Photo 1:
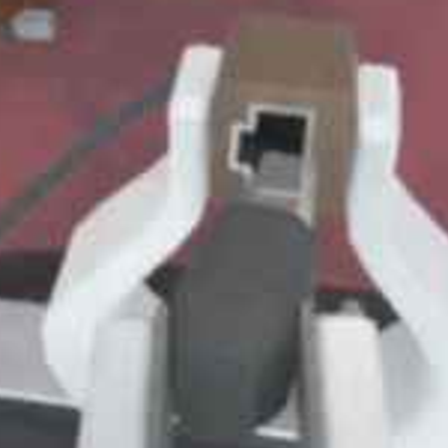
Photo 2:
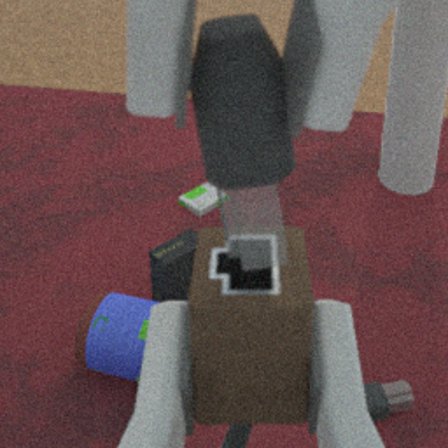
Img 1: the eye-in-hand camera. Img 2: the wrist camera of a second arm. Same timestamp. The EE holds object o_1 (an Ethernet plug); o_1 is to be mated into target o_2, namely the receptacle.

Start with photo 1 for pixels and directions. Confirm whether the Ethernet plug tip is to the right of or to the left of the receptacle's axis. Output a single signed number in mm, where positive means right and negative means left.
+2.1
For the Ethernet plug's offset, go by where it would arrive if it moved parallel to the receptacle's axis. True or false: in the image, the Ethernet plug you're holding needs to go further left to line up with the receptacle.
True
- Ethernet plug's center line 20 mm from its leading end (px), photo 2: [245, 129]
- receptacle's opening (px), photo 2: [250, 263]
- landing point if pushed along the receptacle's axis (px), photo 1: [291, 168]
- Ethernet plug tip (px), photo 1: [288, 193]
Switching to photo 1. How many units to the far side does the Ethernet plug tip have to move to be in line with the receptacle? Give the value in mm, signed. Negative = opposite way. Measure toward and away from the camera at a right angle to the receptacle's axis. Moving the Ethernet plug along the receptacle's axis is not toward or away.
-2.4
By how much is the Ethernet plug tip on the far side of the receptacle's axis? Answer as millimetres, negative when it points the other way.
+2.4
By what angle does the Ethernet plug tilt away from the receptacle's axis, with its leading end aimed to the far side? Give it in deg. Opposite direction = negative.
+0.6
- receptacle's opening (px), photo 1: [278, 151]
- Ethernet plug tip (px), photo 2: [263, 243]
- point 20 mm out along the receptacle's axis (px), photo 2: [250, 156]
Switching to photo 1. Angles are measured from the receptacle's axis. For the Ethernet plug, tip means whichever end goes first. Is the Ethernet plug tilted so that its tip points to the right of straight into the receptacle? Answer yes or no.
yes
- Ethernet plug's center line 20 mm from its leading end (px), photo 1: [252, 290]
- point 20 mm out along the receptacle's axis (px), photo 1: [265, 243]
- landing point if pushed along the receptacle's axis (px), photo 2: [263, 273]
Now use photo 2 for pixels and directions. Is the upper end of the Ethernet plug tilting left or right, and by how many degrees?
Left, 8.0 degrees
